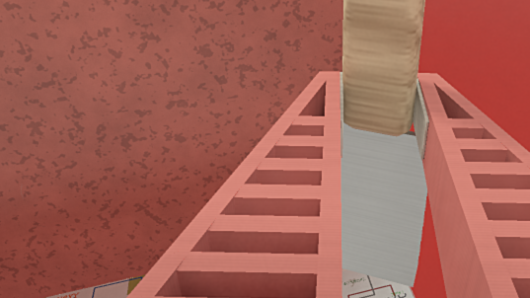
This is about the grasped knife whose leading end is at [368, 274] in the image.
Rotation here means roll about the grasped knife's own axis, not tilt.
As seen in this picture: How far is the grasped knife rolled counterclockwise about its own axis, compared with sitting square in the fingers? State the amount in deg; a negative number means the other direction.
-17
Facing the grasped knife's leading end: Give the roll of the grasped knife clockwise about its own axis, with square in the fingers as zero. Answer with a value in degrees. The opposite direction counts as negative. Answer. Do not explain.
-17
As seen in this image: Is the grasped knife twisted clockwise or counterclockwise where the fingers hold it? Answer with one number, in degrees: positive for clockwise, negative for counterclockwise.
17
